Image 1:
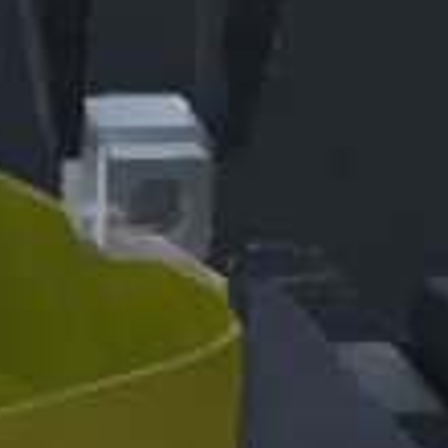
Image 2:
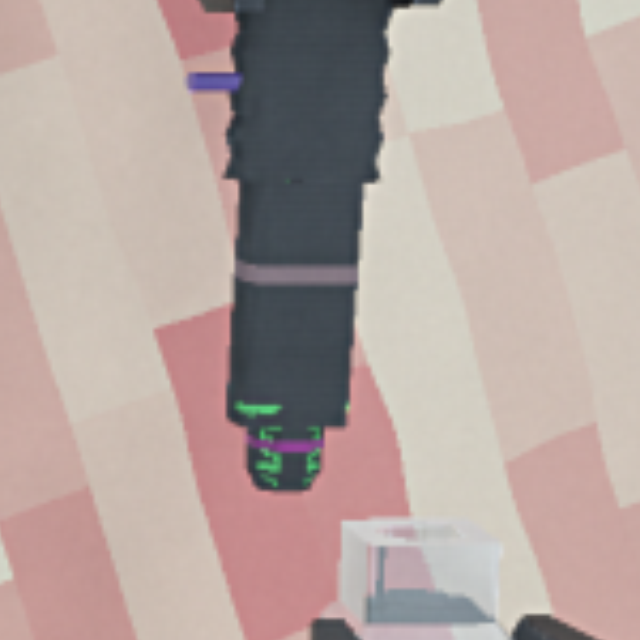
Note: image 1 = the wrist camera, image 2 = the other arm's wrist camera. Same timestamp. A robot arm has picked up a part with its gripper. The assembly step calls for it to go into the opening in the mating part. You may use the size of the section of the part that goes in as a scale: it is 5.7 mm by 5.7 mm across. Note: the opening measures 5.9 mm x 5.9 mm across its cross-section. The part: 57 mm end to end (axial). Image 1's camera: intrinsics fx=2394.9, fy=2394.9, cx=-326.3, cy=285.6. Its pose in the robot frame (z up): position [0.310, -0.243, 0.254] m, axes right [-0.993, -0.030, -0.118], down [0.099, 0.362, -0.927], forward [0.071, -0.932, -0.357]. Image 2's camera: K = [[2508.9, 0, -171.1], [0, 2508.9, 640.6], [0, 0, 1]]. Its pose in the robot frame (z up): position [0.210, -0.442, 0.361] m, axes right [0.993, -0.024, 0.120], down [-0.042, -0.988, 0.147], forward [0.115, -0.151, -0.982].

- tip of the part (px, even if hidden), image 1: (265, 265)
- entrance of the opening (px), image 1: (158, 209)
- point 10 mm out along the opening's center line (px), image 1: (174, 235)
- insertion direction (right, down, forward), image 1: [0.04, -0.28, 0.96]
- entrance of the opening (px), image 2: (419, 531)
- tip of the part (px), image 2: (281, 487)
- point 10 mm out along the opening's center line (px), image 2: (425, 404)
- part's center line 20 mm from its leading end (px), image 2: (298, 235)
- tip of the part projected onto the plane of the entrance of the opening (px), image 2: (280, 521)
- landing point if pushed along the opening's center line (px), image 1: (259, 257)
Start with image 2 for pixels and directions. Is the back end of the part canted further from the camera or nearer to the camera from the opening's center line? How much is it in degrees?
nearer, 1°
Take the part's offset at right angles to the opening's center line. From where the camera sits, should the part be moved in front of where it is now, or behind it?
in front
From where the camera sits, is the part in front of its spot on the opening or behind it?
behind
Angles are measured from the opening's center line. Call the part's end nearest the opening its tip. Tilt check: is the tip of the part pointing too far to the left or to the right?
left
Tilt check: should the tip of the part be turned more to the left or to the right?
right
